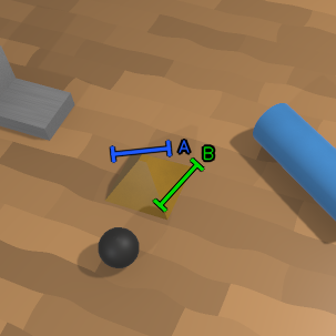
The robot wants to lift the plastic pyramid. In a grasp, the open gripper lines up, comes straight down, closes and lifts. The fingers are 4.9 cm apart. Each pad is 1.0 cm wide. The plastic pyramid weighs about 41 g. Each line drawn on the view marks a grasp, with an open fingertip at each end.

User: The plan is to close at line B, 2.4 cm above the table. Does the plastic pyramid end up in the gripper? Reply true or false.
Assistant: false
